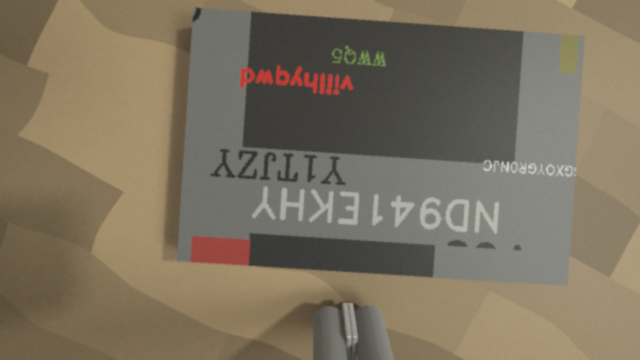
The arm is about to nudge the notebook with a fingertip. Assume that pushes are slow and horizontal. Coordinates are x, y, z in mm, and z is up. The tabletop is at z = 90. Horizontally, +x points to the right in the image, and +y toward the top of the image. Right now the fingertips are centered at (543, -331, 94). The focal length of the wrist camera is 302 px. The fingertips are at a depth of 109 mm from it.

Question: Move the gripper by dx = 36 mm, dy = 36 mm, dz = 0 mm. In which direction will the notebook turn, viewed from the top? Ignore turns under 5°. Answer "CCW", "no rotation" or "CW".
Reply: CCW
